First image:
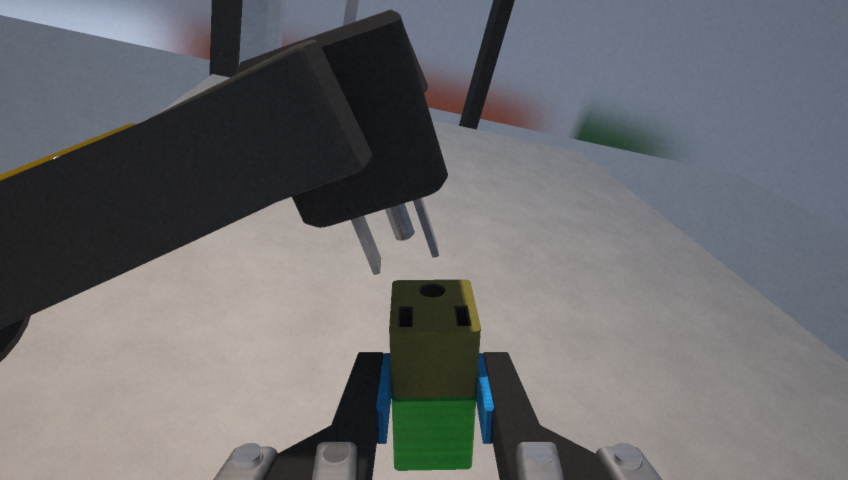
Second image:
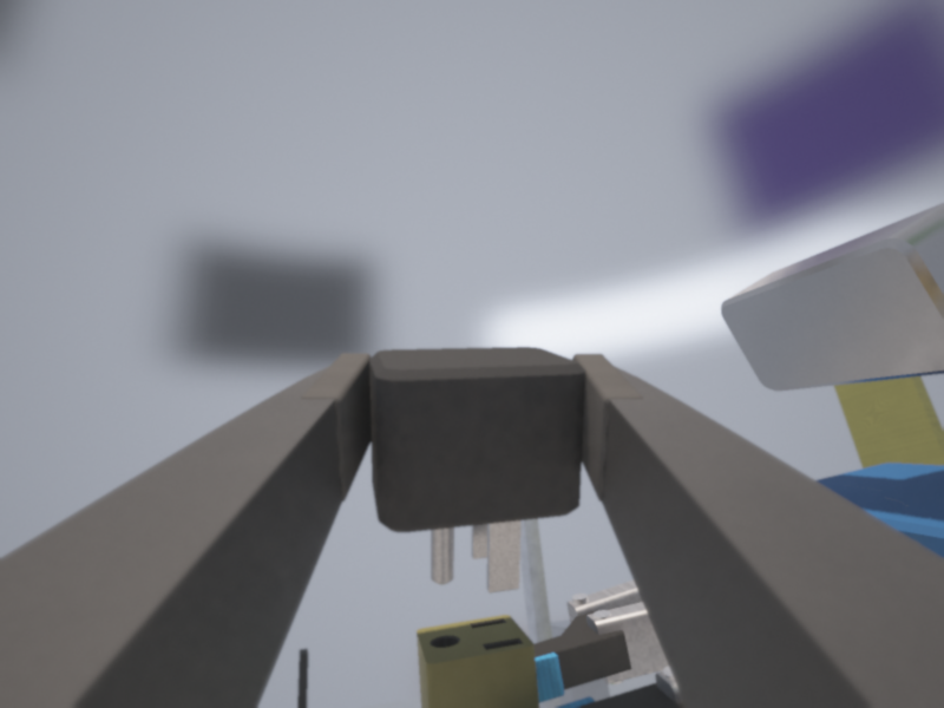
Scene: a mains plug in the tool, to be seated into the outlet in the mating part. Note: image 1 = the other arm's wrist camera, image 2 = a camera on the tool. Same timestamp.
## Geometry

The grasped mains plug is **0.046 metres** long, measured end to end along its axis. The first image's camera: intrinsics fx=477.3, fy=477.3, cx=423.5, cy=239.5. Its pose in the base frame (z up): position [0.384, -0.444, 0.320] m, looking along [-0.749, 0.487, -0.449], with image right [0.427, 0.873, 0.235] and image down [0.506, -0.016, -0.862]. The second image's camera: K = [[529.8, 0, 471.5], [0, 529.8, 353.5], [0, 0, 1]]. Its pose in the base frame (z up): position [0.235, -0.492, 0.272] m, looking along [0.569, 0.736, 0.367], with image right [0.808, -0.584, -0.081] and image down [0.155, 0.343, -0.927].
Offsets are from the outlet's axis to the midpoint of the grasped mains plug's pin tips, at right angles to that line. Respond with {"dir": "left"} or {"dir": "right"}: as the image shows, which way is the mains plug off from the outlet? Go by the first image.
{"dir": "left"}

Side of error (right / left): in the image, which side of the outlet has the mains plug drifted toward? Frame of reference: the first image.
Left

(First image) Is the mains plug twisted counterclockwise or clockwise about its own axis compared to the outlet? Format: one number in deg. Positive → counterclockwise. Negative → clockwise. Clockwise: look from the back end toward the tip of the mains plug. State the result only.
1

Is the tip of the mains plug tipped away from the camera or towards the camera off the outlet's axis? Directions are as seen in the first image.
away

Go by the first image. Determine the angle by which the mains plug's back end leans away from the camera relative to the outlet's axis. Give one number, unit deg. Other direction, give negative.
-2

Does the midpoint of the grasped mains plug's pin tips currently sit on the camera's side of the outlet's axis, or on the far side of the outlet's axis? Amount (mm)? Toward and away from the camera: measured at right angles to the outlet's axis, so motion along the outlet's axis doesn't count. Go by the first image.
0 mm

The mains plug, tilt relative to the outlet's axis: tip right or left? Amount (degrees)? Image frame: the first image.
right, 17°
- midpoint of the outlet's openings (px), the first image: (433, 303)
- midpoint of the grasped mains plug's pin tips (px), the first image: (406, 248)
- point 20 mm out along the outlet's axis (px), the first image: (434, 224)
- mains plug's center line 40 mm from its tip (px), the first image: (339, 65)
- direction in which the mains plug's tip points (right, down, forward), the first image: [0.29, 0.85, 0.44]
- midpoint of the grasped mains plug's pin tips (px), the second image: (470, 575)
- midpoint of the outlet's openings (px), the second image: (472, 636)
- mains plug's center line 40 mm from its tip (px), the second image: (472, 386)
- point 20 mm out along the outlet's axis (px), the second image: (464, 540)
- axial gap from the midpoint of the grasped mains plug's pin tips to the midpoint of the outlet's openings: 14 mm
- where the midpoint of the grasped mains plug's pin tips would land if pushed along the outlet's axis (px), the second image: (475, 648)
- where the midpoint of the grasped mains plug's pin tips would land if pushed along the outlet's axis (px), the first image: (406, 302)

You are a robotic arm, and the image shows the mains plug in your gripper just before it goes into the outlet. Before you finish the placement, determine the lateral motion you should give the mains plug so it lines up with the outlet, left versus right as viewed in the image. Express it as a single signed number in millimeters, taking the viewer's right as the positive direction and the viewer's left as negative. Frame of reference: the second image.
-1 mm

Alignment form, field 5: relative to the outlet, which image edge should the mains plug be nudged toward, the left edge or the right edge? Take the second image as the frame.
Left edge

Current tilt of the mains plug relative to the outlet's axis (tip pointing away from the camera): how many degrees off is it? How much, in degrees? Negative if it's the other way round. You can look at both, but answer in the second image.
17

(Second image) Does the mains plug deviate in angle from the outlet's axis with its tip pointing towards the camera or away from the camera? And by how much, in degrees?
away, 17°
